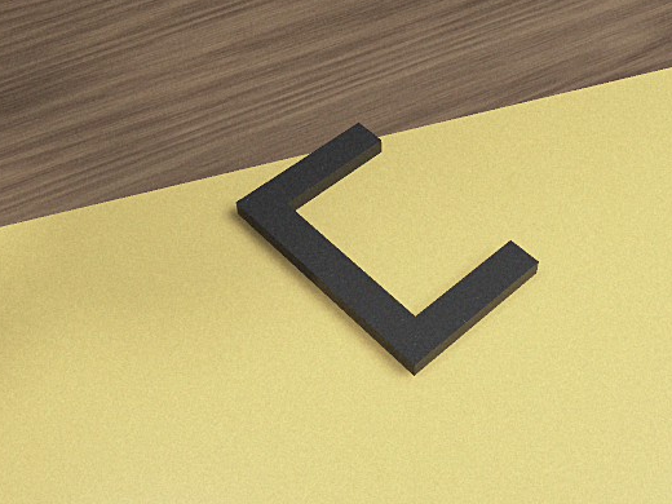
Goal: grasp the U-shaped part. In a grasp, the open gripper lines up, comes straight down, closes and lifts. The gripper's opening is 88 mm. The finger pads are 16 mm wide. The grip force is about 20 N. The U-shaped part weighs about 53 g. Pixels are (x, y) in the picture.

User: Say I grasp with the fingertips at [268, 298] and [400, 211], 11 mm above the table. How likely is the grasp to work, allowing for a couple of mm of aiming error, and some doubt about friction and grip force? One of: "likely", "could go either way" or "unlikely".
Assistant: could go either way
